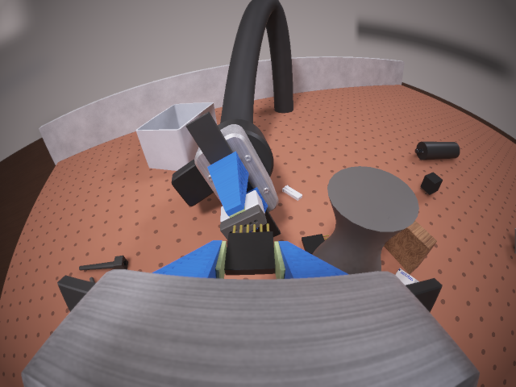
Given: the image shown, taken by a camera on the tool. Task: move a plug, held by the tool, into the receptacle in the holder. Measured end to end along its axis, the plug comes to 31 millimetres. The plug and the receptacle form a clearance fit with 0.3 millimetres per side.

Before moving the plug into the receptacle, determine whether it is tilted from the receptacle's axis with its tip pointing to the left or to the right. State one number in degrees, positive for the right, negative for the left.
6

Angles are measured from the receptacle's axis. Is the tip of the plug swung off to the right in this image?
Yes.

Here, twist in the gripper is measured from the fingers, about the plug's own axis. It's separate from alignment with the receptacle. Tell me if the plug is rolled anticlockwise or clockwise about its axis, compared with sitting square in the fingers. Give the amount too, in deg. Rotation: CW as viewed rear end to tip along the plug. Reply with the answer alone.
5° anticlockwise

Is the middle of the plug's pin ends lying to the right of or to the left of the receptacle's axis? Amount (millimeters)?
4.5 mm right

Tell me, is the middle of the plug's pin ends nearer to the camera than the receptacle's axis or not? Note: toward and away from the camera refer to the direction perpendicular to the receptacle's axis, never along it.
yes

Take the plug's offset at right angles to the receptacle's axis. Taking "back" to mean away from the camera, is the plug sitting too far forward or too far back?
too far forward

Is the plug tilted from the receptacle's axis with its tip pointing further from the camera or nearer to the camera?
nearer

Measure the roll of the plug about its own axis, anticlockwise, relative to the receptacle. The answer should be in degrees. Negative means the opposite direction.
-23

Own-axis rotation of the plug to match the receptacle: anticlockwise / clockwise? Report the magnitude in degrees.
23° anticlockwise
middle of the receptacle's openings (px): [243, 227]
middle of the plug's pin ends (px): [251, 225]
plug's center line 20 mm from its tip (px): [250, 254]
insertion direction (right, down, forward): [-0.10, -0.48, 0.87]
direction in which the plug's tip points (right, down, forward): [0.01, -0.55, 0.84]
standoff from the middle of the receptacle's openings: 16.1 mm
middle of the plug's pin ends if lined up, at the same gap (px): [245, 244]
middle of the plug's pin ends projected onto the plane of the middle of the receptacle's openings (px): [248, 208]
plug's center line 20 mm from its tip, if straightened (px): [254, 251]
